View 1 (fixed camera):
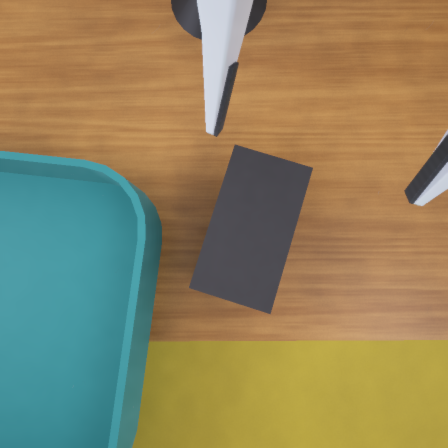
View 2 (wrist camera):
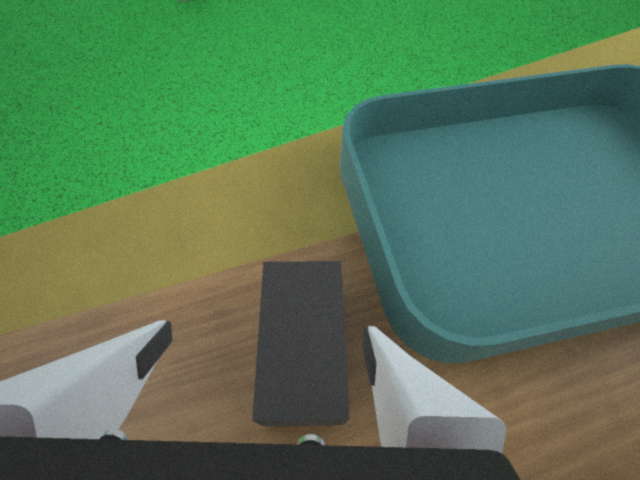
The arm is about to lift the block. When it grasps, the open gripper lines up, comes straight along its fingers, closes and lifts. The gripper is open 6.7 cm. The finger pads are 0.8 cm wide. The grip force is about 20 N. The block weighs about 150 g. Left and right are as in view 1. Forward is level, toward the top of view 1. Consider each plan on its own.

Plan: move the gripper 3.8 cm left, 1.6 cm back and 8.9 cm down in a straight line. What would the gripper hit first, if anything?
The block

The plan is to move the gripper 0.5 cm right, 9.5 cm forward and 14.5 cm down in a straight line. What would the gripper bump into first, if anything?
The table

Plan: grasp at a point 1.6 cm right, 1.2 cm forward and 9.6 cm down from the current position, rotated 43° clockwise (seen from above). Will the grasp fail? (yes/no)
yes

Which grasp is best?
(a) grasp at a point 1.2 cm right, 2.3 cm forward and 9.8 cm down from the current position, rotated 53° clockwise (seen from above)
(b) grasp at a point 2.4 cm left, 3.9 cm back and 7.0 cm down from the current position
(b)

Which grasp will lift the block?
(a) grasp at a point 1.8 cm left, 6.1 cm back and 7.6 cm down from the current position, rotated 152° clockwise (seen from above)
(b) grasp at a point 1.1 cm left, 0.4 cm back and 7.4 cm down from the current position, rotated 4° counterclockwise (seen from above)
(b)

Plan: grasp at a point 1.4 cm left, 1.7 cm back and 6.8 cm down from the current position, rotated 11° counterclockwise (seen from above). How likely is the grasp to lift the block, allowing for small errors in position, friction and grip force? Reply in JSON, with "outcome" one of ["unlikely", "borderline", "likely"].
{"outcome": "likely"}

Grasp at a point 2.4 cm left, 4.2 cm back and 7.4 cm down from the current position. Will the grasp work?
Yes.

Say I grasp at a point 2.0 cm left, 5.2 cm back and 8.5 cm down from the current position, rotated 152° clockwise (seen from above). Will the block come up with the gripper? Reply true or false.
false

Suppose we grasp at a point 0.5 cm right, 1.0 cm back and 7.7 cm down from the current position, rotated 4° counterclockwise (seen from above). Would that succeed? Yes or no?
No

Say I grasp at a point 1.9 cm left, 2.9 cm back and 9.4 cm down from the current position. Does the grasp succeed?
Yes

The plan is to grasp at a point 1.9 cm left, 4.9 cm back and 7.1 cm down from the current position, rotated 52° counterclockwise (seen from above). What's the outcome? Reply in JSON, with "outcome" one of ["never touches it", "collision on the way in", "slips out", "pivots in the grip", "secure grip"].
{"outcome": "collision on the way in"}

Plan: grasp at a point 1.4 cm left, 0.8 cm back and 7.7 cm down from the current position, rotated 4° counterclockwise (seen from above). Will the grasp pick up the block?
Yes.
